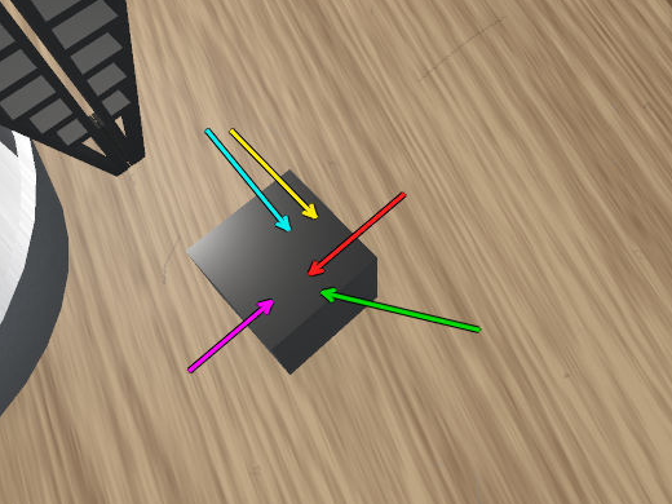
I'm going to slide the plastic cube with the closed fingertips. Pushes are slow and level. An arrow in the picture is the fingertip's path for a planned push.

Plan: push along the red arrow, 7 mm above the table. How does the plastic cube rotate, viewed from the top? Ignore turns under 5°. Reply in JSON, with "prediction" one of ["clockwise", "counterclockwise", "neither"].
{"prediction": "neither"}
